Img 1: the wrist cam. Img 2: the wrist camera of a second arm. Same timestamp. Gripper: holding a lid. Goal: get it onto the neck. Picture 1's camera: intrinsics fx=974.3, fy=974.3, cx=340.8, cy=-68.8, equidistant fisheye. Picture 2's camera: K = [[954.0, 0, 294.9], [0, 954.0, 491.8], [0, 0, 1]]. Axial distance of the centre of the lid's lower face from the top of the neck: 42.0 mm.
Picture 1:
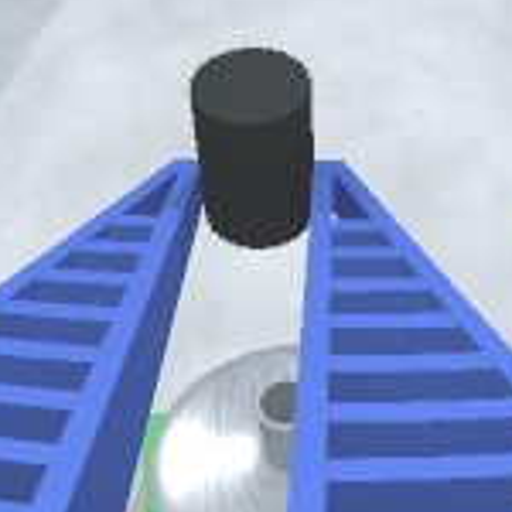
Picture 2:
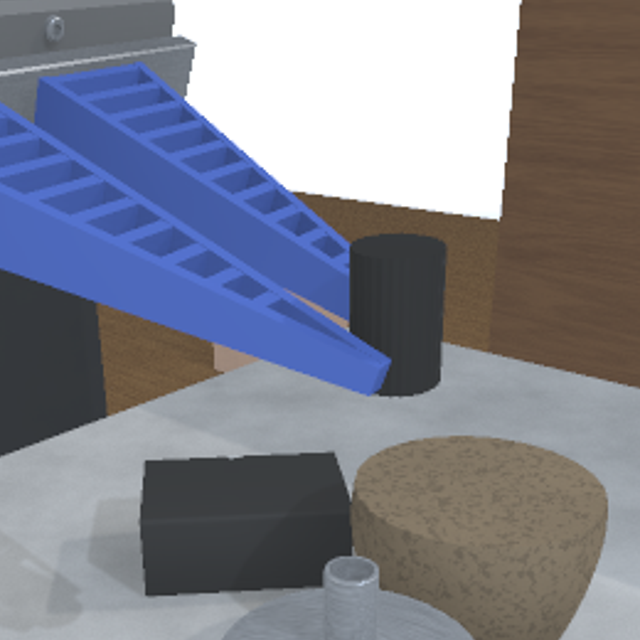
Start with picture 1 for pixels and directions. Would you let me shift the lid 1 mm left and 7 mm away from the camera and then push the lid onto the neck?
Not yet. That move goes the wrong way. Tilt the lid's rear end 3.1° left, pivoting on its lower end. Move the lid 1 mm left and 7 mm toward the camera. Then guide it straight on.
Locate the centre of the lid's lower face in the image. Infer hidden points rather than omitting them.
(260, 208)
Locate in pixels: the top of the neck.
(286, 402)
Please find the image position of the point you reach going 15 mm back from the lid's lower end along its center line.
(254, 133)
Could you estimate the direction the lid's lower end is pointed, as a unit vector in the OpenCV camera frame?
[0.00, 0.86, 0.51]
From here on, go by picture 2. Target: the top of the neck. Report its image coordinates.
(351, 569)
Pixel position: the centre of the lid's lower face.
(394, 378)
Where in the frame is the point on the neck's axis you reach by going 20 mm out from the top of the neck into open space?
(354, 480)
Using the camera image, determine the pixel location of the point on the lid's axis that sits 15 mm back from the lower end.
(396, 297)
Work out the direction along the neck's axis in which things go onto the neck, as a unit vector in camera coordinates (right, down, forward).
[0.00, 0.89, 0.45]
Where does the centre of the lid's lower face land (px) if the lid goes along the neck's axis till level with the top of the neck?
(385, 579)
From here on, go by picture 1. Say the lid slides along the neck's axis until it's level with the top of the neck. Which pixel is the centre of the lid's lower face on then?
(286, 367)
